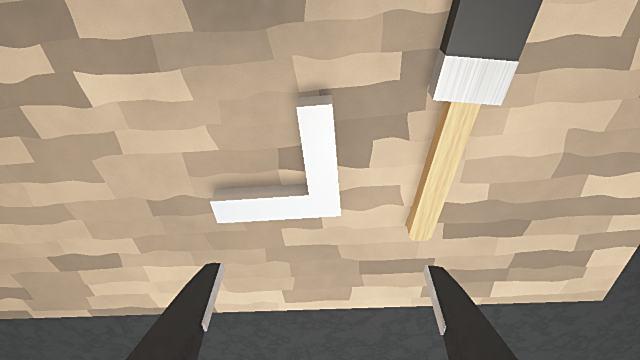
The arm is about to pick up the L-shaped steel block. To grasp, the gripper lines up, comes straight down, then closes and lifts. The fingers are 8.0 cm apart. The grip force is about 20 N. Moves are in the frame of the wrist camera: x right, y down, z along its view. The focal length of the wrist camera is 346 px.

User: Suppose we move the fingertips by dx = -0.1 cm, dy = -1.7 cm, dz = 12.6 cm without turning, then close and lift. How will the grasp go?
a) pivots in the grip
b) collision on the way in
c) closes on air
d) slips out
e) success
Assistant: b

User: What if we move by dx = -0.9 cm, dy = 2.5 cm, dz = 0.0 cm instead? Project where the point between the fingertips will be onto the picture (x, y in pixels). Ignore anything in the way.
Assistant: [300, 330]

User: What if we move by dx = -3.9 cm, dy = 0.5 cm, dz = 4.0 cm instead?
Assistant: [247, 257]

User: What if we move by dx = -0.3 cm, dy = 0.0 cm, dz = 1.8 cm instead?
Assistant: [317, 256]

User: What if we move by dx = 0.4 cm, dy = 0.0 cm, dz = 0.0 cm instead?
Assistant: [334, 267]
